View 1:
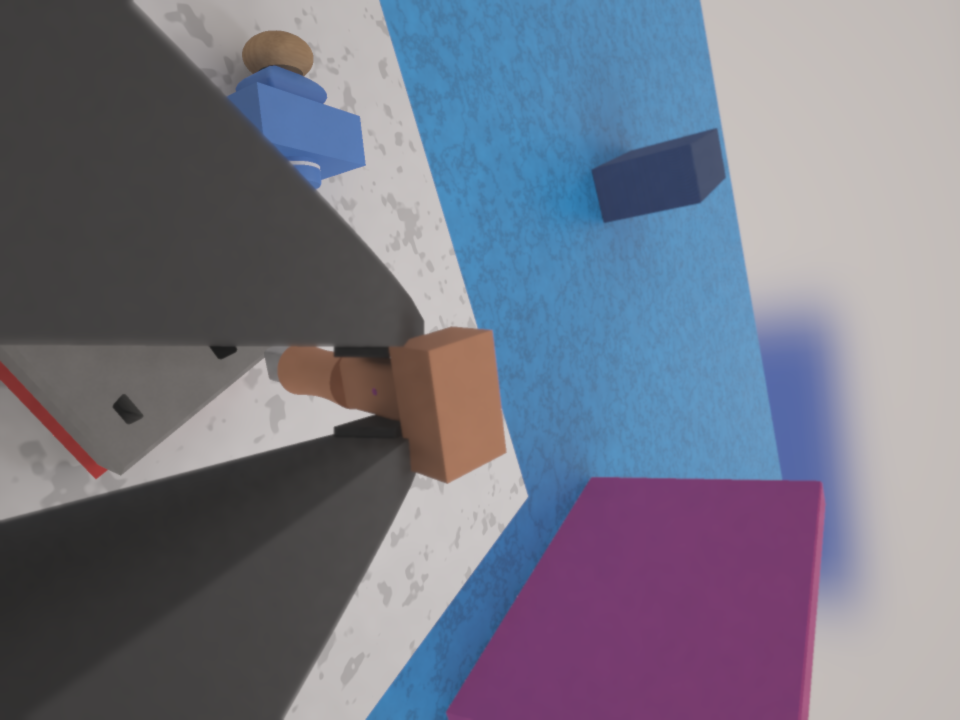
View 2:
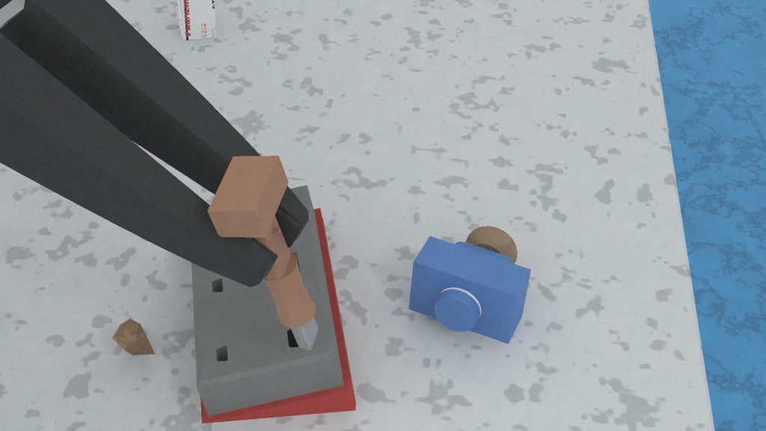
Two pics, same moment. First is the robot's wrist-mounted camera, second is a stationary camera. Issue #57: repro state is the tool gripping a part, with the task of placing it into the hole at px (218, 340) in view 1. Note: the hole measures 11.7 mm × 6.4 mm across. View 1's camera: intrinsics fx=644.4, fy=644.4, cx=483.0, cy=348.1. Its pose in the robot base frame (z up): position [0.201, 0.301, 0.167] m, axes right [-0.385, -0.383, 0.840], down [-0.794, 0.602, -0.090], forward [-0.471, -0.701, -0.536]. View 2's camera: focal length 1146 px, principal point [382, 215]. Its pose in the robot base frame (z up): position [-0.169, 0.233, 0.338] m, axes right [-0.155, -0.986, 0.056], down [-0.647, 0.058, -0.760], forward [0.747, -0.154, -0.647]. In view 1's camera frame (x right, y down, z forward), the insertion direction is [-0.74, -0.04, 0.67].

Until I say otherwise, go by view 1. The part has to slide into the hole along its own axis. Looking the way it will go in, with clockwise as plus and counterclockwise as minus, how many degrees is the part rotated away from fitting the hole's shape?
+23°

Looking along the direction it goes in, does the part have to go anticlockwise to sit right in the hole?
Yes

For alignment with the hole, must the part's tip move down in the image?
no

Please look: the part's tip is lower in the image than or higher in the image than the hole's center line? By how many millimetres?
lower, 4.9 mm

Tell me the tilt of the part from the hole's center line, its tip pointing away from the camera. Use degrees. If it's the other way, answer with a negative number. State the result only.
+3

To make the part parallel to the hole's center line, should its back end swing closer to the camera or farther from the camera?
farther

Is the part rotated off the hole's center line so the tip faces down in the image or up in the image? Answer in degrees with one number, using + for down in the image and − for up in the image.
-3

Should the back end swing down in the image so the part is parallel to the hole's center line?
no

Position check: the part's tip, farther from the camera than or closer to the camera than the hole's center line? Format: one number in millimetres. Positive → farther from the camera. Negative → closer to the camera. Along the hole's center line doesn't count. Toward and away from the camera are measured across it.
+12.5
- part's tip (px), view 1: [274, 363]
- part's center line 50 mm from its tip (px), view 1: [376, 385]
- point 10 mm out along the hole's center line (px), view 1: [235, 342]
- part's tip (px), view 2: [308, 339]
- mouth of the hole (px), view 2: [295, 337]
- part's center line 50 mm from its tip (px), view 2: [271, 249]
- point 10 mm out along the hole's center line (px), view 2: [290, 320]
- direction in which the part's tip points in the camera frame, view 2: [0.22, 0.71, 0.67]
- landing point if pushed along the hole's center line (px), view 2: [313, 356]
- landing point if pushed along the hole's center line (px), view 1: [257, 361]

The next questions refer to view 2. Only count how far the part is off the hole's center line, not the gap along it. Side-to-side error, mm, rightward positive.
4.4 mm
